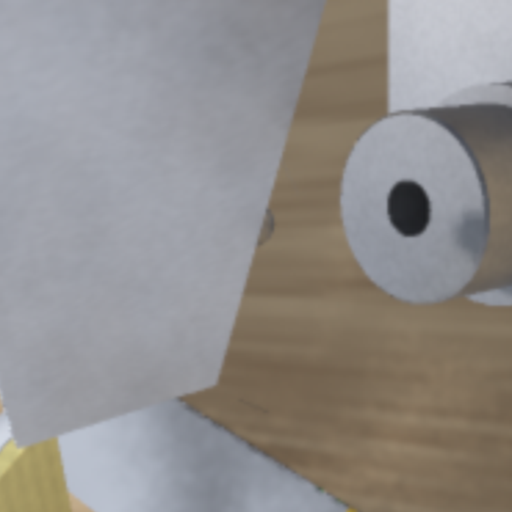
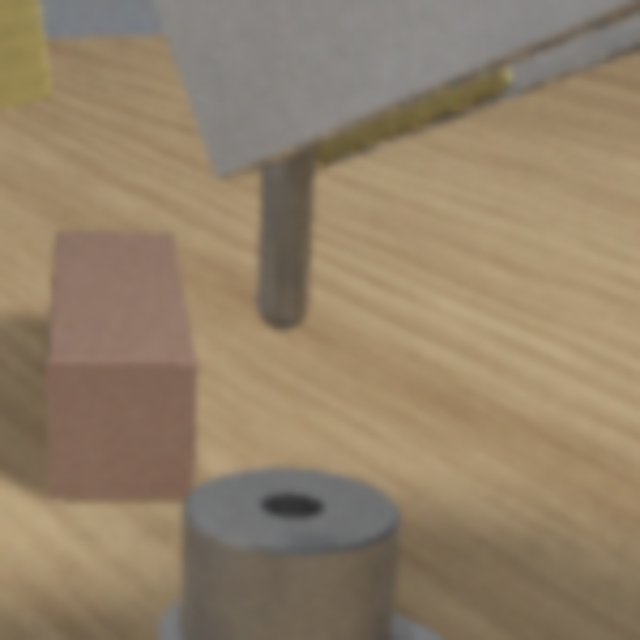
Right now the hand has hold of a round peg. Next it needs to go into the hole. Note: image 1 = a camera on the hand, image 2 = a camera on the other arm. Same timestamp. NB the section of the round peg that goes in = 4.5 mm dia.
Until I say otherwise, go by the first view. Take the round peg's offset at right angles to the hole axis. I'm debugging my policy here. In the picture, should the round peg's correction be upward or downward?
Downward
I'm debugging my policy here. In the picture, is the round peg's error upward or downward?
Upward
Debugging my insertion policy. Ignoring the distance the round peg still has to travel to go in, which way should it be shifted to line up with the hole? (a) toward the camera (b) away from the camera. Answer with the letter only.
a
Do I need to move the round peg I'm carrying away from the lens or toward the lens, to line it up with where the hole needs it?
I need to move it toward the lens.
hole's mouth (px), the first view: [408, 208]
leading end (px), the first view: [268, 221]
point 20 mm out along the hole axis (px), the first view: [257, 232]
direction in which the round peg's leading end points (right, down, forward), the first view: [0.78, -0.13, 0.62]
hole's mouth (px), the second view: [292, 505]
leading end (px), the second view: [281, 329]
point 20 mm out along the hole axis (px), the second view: [303, 284]
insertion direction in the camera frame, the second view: [-0.05, 0.90, 0.42]
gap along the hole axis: 14.9 mm
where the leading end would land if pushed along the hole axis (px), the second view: [274, 489]
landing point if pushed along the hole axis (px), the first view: [377, 204]
